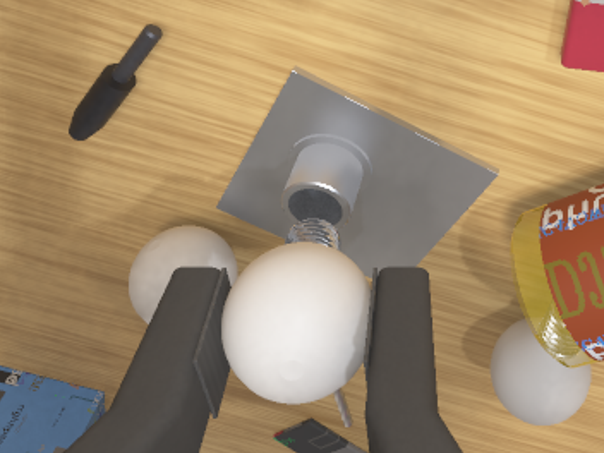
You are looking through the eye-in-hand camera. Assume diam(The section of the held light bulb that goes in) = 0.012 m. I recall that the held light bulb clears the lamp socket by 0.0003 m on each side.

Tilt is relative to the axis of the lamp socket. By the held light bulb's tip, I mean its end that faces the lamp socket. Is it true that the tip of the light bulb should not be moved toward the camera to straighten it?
No
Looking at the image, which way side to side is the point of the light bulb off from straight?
Left
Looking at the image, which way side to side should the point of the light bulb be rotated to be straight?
Right
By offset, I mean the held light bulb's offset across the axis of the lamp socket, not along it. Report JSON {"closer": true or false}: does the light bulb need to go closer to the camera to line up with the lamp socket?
{"closer": false}
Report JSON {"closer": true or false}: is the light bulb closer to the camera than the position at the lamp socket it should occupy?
{"closer": true}
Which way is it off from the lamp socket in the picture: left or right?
Right
